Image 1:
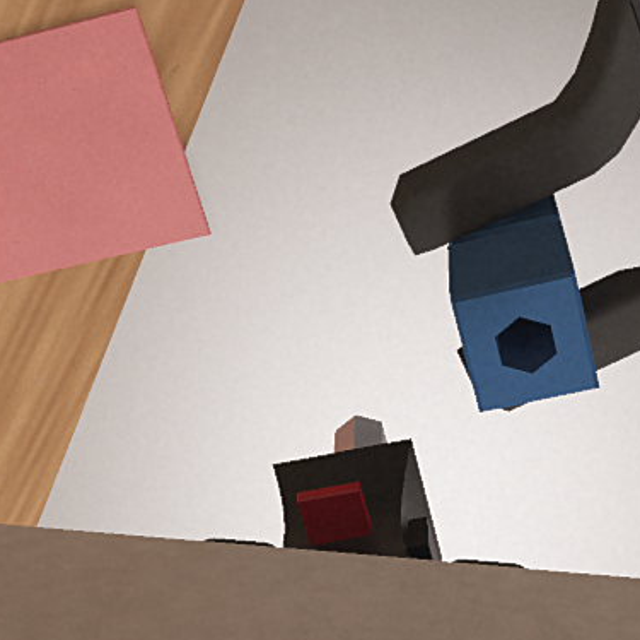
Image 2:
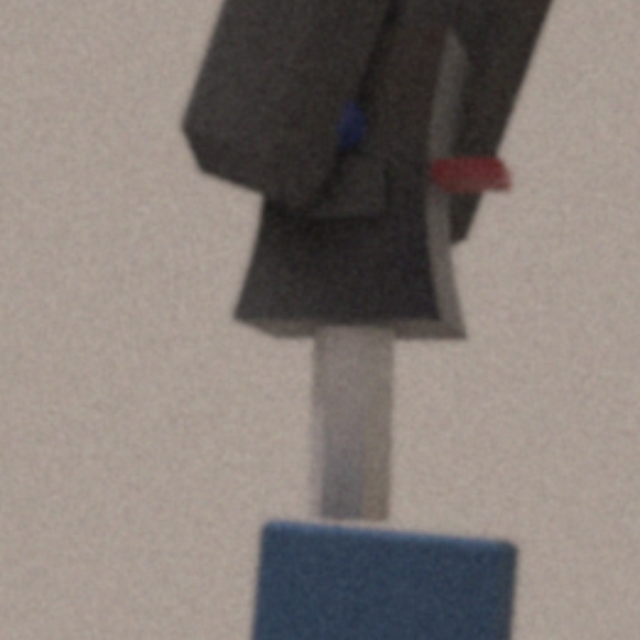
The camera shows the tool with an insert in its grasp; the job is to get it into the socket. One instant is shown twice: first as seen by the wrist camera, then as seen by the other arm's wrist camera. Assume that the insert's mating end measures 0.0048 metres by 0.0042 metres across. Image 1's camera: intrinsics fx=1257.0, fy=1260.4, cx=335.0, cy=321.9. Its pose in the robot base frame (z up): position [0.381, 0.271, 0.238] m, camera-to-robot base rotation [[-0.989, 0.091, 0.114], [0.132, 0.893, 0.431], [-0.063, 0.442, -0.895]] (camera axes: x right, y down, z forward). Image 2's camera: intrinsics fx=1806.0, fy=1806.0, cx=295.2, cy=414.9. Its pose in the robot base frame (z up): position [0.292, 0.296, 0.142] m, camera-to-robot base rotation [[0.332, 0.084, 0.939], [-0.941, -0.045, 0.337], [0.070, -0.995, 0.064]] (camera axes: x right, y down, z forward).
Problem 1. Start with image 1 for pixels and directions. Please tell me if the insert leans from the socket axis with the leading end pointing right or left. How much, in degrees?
left, 1 degree
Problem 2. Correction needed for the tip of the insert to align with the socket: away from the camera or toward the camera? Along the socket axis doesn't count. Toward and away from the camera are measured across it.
toward
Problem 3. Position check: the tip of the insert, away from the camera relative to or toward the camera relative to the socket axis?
away
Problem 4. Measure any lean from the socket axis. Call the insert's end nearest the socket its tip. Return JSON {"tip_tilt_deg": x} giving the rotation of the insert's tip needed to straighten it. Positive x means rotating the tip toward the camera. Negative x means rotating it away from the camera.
{"tip_tilt_deg": -3}
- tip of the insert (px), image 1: (361, 436)
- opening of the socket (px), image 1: (526, 345)
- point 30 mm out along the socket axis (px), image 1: (559, 556)
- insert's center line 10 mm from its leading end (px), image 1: (359, 504)
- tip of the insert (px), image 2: (348, 520)
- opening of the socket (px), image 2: (396, 530)
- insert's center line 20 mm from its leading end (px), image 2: (359, 178)
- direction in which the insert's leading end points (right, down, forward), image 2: [-0.03, 1.00, -0.05]
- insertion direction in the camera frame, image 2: [-0.09, 0.99, -0.06]
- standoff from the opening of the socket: 0.03 cm
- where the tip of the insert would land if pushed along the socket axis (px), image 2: (347, 525)
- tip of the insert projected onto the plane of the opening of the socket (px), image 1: (361, 434)
